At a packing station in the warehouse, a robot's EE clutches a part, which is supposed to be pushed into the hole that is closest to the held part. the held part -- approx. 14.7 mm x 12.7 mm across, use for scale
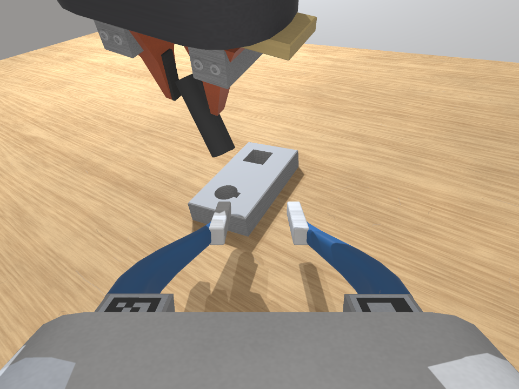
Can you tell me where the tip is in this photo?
(222,152)

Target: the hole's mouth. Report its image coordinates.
(226,192)

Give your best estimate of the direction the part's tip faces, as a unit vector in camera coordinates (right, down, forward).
[0.40, 0.86, 0.33]

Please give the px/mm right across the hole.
1.6

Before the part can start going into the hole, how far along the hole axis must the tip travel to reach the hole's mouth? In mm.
29.5 mm

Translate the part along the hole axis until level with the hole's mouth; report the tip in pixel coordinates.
(230,193)

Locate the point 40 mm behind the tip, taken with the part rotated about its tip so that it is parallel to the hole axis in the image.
(208,82)

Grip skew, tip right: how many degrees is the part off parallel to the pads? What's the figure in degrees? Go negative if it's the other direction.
35

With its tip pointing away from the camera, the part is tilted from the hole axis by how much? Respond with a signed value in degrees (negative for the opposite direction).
-20

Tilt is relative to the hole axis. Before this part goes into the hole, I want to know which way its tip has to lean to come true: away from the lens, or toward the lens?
Away from the lens

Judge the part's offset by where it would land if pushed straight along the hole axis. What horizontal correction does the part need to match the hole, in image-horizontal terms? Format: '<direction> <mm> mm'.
left 2.5 mm

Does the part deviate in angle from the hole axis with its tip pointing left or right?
Right

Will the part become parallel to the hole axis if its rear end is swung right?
Yes
